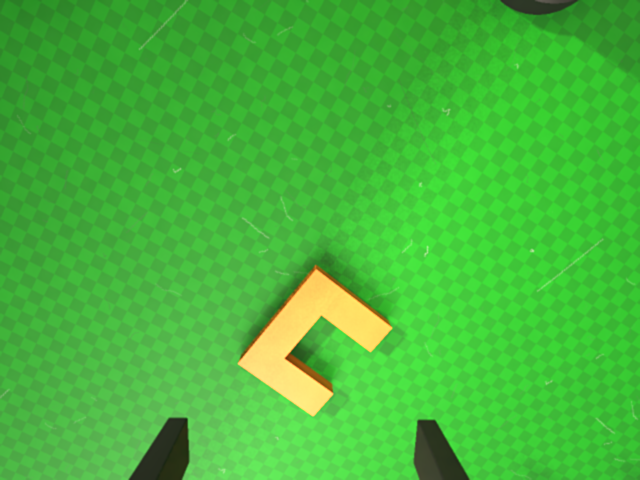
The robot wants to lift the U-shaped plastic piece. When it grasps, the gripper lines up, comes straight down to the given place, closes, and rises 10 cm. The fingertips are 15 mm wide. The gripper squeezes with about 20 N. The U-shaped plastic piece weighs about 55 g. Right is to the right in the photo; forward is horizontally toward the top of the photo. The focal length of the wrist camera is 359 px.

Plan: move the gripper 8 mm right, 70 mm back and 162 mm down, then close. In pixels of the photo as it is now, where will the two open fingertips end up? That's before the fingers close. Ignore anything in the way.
(275, 364) and (361, 365)

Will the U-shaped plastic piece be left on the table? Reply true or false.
true

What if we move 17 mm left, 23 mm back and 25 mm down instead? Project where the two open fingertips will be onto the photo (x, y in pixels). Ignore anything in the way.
(170, 446) and (349, 447)

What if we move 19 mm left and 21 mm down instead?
(153, 397) and (345, 399)

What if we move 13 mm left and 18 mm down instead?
(169, 401) and (364, 403)

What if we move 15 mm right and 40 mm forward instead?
(233, 314) and (475, 318)

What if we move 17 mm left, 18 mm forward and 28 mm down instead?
(163, 341) and (349, 344)

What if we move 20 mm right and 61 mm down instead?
(275, 342) and (420, 344)

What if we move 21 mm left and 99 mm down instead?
(209, 311) and (328, 313)
